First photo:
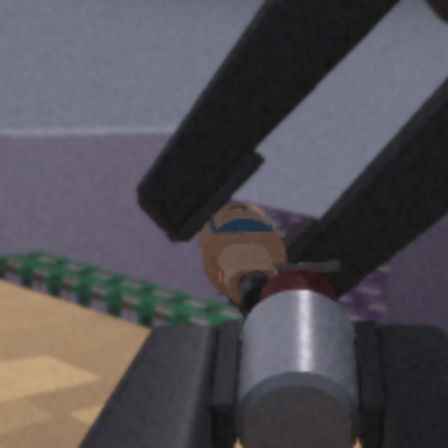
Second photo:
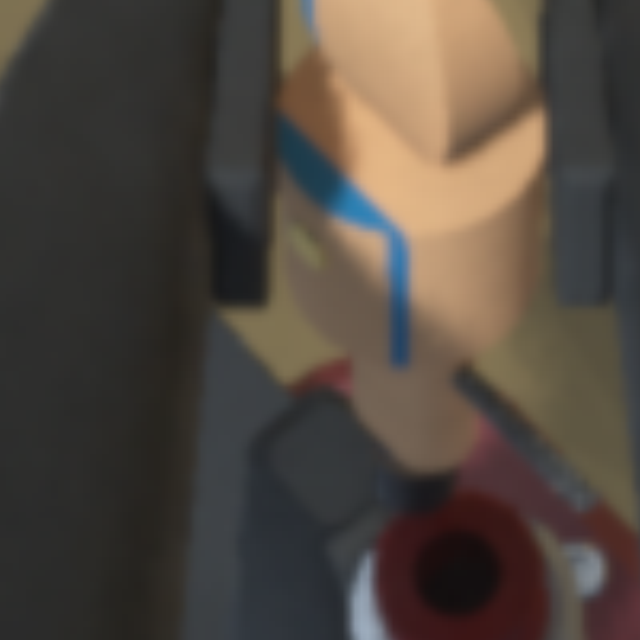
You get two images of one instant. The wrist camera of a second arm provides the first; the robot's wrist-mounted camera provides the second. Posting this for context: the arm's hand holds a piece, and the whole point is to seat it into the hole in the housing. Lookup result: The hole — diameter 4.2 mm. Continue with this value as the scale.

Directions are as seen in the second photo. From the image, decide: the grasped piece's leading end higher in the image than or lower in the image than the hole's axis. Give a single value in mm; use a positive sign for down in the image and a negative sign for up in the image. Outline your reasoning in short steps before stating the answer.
Tip at x=414, y=480, hole at x=457, y=573
Gap along the axis ≈ 2.1 mm
Pushed straight in, it lands at x=417, y=492
Its miss has a component of 81.1 px up in the image
Scale that way ≈ 21.21 px/mm
Offset = 81.1 / 21.21 = 3.8 mm
So: -3.8
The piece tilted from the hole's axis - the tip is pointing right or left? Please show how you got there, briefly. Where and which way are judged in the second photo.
Tip at x=414, y=480
30 mm back along its center line: x=411, y=95
If it were straight, that would be at x=357, y=263
The difference has a component of 50.2 px right
At about 27.05 px/mm, that's 50.2 / 27.05 = 1.9 mm
Its back end leans asin(1.9 / 30) = 4° that way, so its tip points left
So: Left
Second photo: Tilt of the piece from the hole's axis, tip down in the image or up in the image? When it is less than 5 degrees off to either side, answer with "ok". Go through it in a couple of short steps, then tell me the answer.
Tip at x=414, y=480
30 mm back along its center line: x=411, y=95
If it were straight, that would be at x=357, y=263
The difference has a component of 175.0 px up in the image
At about 25.32 px/mm, that's 175.0 / 25.32 = 6.9 mm
Its back end leans asin(6.9 / 30) = 13° that way, so its tip points down in the image
So: Down
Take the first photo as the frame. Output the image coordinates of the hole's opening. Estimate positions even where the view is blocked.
x=297, y=302
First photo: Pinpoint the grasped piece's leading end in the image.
x=259, y=302
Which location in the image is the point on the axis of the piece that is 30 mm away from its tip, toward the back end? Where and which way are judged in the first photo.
x=237, y=238
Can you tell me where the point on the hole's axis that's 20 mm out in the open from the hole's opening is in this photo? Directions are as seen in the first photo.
x=297, y=224
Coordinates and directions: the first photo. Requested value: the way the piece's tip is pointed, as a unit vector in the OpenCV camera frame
[0.13, 0.33, -0.94]
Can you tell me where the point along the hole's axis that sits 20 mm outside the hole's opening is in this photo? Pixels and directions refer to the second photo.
x=429, y=455
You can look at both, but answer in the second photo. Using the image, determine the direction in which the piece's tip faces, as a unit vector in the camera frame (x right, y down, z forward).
[0.00, 0.60, 0.80]
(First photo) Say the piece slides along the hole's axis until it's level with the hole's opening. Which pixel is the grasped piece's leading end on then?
x=259, y=311
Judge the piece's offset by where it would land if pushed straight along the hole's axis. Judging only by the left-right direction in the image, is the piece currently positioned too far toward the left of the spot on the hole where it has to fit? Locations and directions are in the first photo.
Yes
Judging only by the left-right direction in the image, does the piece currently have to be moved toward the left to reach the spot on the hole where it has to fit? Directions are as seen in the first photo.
No
